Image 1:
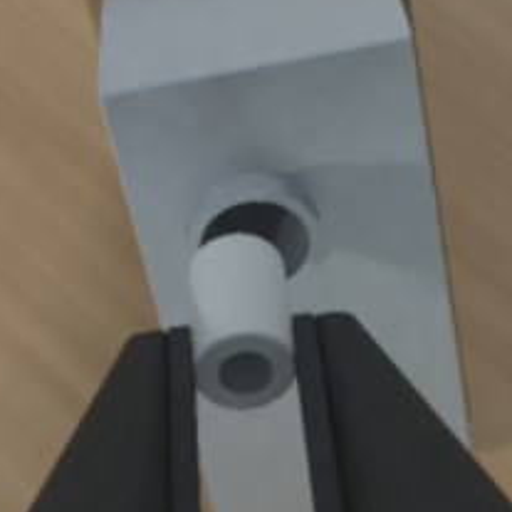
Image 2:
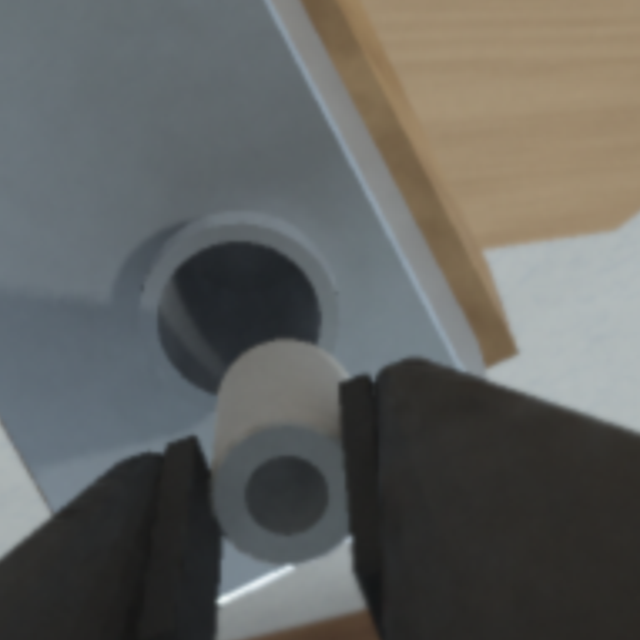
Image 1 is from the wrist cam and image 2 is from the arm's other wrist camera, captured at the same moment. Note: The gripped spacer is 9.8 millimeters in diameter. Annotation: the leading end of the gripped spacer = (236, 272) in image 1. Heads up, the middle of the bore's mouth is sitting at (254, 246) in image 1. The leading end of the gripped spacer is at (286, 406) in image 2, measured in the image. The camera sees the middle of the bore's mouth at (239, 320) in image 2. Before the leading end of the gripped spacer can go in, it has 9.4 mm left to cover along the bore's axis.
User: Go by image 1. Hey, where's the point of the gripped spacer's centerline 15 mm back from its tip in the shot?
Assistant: (245, 372)
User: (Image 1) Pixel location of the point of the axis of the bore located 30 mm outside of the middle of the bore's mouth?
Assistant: (275, 445)
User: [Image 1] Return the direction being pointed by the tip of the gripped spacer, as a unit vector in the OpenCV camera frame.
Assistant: [-0.11, -0.47, 0.88]
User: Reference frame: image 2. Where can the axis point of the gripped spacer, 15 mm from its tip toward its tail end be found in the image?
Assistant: (286, 495)
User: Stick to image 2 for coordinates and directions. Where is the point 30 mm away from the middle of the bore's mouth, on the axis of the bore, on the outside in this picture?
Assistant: (227, 484)
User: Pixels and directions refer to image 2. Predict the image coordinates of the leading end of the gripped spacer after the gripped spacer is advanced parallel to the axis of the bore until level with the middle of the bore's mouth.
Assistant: (286, 360)
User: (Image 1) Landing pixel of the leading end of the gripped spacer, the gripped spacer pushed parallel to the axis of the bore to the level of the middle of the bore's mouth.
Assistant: (232, 218)
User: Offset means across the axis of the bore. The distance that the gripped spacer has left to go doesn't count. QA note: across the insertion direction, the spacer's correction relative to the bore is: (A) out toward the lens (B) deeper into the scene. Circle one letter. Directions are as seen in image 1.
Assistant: B
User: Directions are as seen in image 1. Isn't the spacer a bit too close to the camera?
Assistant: Yes
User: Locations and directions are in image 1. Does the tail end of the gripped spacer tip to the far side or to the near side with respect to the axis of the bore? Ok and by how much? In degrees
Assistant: 0°
